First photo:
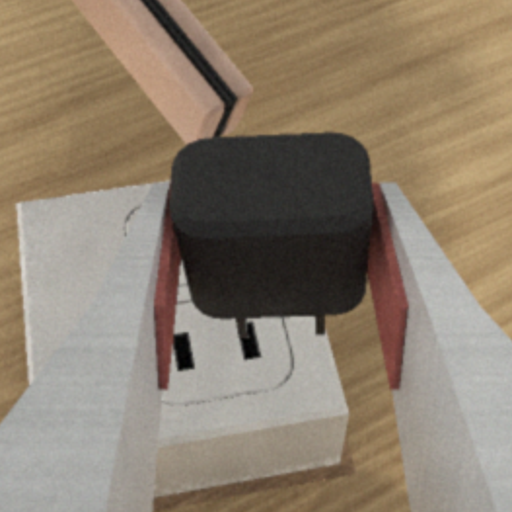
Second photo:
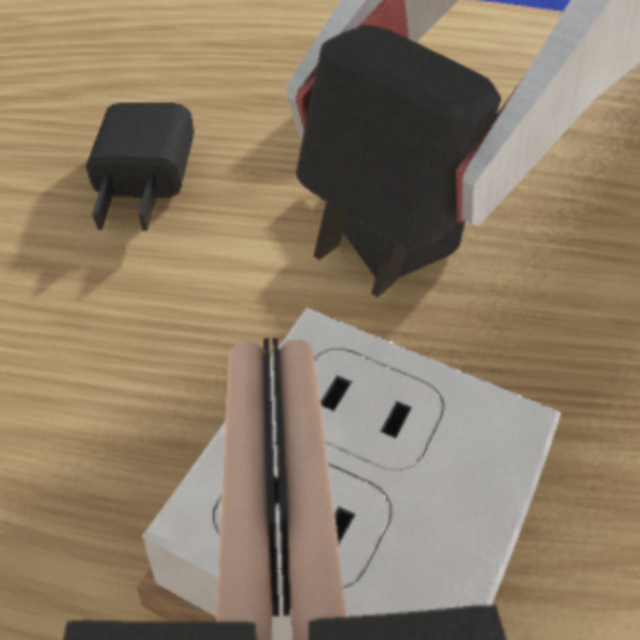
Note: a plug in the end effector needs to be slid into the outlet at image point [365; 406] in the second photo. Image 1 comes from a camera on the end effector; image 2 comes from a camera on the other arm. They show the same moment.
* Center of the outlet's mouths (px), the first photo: [216, 345]
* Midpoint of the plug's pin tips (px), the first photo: [281, 320]
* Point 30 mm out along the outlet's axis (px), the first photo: [211, 253]
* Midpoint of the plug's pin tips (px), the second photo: [354, 270]
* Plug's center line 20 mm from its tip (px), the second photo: [380, 180]
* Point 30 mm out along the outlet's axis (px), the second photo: [388, 297]
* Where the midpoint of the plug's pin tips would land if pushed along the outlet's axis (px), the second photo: [342, 350]
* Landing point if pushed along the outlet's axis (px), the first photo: [277, 384]
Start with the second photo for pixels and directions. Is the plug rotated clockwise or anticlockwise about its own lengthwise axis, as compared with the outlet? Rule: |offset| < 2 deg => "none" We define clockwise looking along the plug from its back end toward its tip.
Clockwise
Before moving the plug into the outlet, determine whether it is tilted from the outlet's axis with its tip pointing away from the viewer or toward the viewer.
Toward
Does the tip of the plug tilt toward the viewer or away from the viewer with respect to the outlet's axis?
Toward
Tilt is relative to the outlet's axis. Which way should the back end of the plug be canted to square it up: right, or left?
It should be canted left.
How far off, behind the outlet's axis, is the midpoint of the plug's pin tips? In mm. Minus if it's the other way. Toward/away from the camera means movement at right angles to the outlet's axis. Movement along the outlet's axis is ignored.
+12.6
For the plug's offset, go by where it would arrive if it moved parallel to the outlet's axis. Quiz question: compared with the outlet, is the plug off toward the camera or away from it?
Away from it
